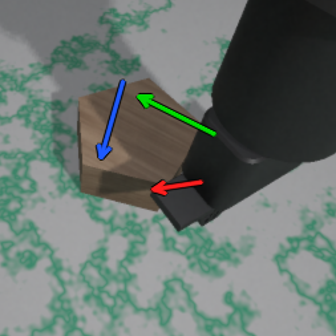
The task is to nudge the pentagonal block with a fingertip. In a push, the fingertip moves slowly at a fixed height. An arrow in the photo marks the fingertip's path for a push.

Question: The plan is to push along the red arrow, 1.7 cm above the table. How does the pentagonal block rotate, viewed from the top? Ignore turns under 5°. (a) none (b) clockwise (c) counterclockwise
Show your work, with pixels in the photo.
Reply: The push goes from (200, 182) to (153, 189).
In the photo, it goes mostly left.
The center of mass is at (132, 143).
The push's line passes below the center of mass.
Pushing left, below the center of mass, turns it clockwise.
Answer: b
